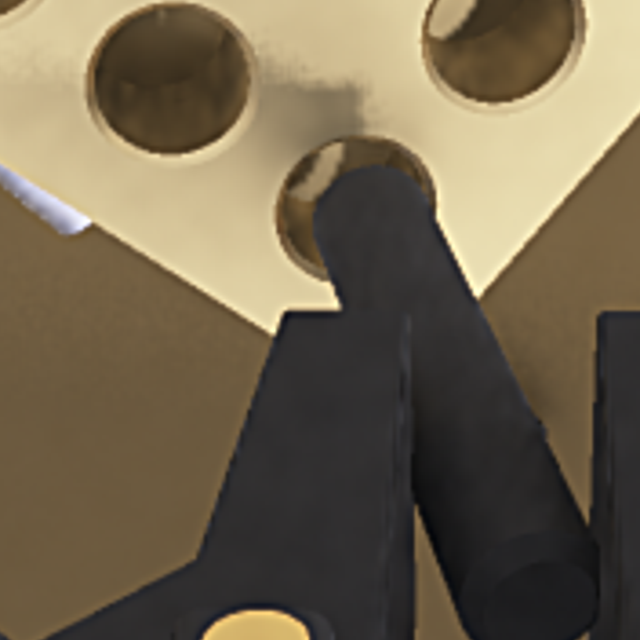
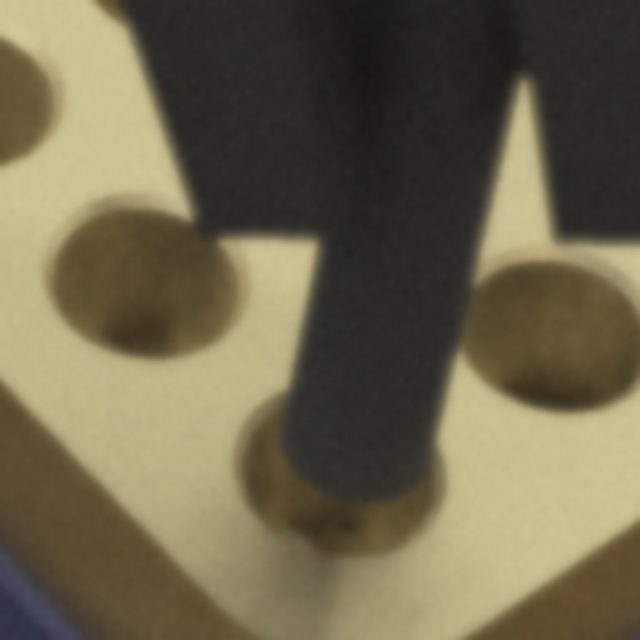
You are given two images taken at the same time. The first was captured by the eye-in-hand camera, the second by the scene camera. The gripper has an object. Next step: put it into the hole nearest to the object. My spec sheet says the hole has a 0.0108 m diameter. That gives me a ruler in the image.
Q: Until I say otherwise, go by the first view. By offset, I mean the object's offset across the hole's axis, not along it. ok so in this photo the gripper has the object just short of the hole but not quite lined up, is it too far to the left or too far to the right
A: too far to the right

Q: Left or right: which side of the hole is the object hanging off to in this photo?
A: right

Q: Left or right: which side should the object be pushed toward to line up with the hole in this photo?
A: left
